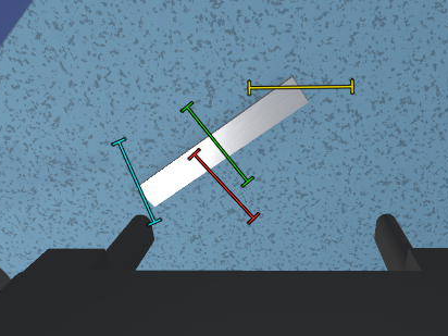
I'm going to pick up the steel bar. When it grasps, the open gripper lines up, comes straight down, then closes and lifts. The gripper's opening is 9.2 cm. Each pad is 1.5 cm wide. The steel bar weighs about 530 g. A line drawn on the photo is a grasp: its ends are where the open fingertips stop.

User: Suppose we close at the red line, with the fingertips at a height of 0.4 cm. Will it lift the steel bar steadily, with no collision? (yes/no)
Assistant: no
